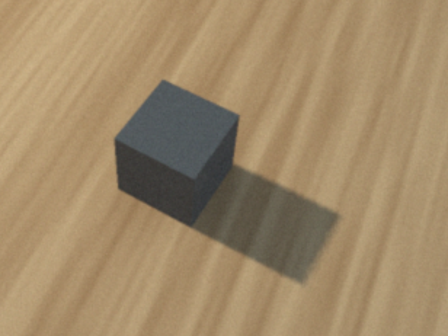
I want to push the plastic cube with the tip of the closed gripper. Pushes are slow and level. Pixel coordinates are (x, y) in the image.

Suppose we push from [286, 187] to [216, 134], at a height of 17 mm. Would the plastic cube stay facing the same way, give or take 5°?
No.
